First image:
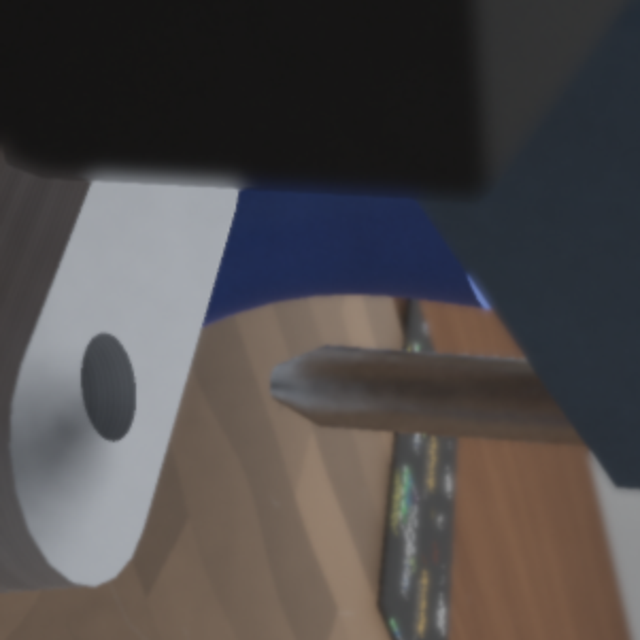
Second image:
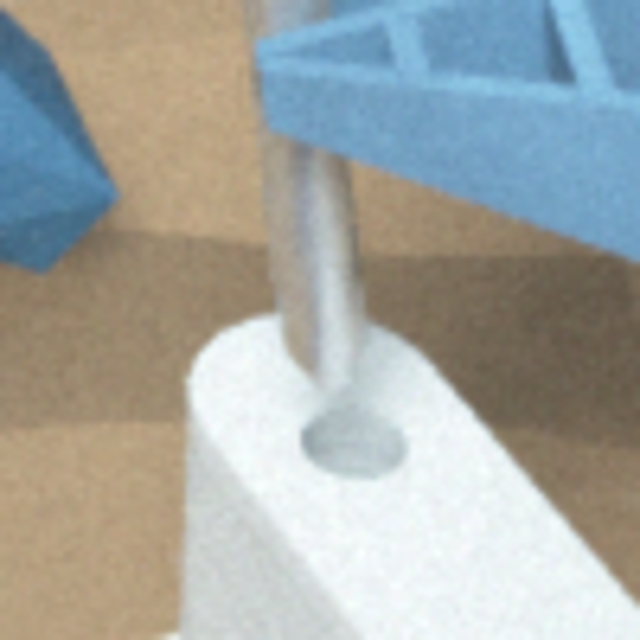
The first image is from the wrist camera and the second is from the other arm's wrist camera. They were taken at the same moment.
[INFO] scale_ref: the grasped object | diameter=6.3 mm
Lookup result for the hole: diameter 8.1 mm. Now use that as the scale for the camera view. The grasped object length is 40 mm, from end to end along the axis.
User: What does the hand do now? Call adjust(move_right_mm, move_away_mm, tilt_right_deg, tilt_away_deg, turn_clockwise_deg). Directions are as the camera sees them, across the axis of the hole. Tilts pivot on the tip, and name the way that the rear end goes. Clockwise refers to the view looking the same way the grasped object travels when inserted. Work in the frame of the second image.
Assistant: adjust(2.1, 4.9, 8, -4, 0)
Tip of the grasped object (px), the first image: [277, 382]
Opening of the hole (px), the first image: [109, 387]
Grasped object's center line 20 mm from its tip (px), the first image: [532, 401]
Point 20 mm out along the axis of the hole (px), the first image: [373, 364]
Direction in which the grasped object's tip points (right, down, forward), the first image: [-0.99, -0.07, 0.13]
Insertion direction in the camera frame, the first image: [-0.99, 0.08, 0.10]
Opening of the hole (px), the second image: [353, 443]
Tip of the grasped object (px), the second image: [329, 380]
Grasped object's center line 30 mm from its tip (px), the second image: [291, 40]
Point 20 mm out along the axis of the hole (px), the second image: [368, 242]
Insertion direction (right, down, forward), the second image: [0.09, 0.80, 0.59]
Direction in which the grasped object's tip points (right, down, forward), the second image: [0.20, 0.85, 0.49]
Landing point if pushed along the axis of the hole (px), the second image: [322, 485]
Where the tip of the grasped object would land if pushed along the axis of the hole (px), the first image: [144, 394]

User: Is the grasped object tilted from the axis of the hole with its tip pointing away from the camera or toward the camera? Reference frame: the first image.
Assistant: Away

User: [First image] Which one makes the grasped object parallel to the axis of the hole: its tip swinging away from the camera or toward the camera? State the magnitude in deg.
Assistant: Toward, 2°

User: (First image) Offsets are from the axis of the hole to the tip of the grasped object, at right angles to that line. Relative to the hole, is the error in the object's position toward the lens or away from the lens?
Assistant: Away from the lens

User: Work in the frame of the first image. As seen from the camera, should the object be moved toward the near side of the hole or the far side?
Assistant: near

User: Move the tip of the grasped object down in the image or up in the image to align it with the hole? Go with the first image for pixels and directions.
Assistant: Up

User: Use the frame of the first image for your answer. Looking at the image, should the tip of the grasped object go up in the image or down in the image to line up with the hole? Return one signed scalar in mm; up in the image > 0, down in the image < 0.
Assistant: 0.7
